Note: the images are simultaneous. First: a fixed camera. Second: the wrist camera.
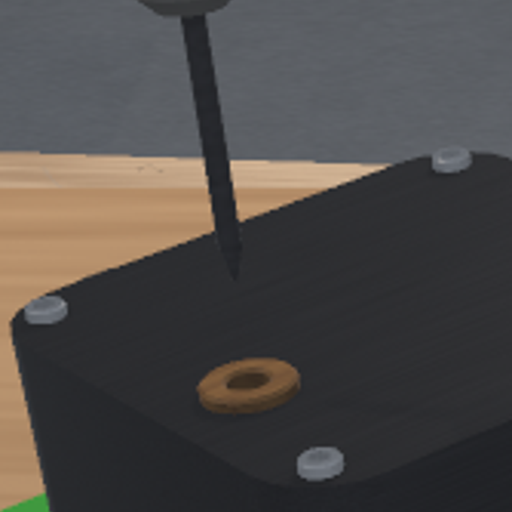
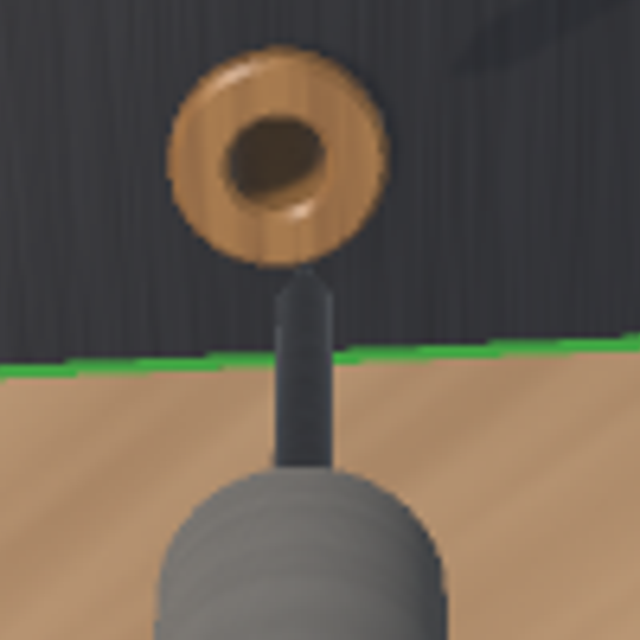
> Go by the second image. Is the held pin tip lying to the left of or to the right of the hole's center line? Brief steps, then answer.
Tip at (305, 268), hole at (279, 167)
Gap along the axis ≈ 10.7 mm
Pushed straight in, it lands at (297, 163)
Its miss has a component of 18.4 px right
Scale that way ≈ 21.36 px/mm
Offset = 18.4 / 21.36 = 0.9 mm
Final answer: right

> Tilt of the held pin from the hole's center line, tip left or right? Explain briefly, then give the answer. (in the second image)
Tip at (305, 268)
30 mm back along its center line: (301, 602)
If it were straight, that would be at (333, 628)
The difference has a component of 30.0 px left
At about 26.12 px/mm, that's 30.0 / 26.12 = 1.1 mm
Its rear end leans asin(1.1 / 30) = 2° that way, so its tip points right
Final answer: right

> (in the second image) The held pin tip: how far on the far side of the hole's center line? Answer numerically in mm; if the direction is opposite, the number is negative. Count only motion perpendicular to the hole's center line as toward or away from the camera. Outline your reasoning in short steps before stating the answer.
The second image: tip at (305, 268), hole at (279, 167)
The first image: tip at (236, 282), hole at (247, 378)
Let g be the gap along the axis, d the offset away from the second image's camera, and s the offset to the right in the second image
s ≈ 0.9 mm
In the second image it looks 4.4 mm out along the axis: 0.42 g + 0.91 d - 0.01 s = 4.4
In the first image it looks 9.5 mm out along the axis: 0.91 g - 0.21 d - 0.35 s = 9.5
Solving: g = 10.8 mm, d = -0.1 mm
Final answer: -0.1

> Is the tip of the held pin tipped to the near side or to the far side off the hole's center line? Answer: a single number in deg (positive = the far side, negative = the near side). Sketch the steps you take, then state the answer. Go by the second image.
Tip at (305, 268)
30 mm back along its center line: (301, 602)
If it were straight, that would be at (333, 628)
The difference has a component of 27.7 px to the near side
At about 22.56 px/mm, that's 27.7 / 22.56 = 1.2 mm
Its rear end leans asin(1.2 / 30) = 2° that way, so its tip points to the far side
Final answer: 2
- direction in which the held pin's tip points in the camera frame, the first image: [0.08, 0.86, 0.50]
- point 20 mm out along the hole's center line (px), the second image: (293, 373)
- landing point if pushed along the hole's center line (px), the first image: (253, 380)
